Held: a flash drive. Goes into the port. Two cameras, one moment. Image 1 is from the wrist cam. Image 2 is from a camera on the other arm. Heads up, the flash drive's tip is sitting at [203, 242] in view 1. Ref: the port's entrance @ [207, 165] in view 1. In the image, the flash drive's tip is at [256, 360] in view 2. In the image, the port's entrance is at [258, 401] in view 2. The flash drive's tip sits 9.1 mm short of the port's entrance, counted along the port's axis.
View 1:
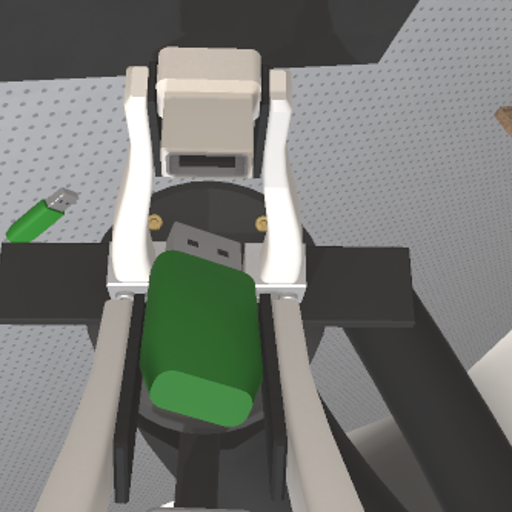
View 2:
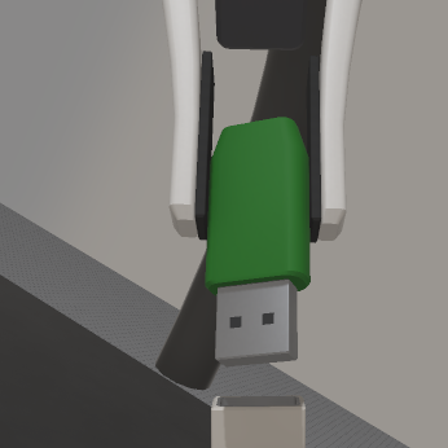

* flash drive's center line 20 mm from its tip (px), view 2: [258, 241]
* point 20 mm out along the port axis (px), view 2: [258, 282]
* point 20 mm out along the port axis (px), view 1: [204, 267]
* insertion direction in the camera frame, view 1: [-0.02, -0.77, 0.64]
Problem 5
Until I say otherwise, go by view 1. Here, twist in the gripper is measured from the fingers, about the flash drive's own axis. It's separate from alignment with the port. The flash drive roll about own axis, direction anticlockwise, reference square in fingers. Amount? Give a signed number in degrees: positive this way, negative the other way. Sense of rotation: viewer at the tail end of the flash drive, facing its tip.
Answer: -20
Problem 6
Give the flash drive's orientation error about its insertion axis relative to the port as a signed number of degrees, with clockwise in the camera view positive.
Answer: 20°
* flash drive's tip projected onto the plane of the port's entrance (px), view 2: [256, 417]
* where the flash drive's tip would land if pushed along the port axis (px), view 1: [204, 199]
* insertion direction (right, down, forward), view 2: [-0.01, 0.99, 0.16]
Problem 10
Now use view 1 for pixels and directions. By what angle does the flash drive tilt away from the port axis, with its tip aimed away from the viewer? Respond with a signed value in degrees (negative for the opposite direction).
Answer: 28
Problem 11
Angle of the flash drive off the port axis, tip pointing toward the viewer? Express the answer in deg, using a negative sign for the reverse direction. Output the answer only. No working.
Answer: -28
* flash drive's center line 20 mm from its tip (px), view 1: [202, 308]
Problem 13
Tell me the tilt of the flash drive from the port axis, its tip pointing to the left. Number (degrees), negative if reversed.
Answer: 0
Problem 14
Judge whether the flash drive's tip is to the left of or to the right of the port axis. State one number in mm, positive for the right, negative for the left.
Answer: 0
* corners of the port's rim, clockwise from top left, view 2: [221, 397], [295, 397], [297, 405], [219, 405]
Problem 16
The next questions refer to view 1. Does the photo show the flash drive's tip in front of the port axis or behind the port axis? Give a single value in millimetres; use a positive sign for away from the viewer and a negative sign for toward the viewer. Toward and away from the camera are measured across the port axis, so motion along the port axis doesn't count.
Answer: 10
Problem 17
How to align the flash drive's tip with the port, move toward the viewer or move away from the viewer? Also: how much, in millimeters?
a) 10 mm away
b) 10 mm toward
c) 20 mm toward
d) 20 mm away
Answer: b
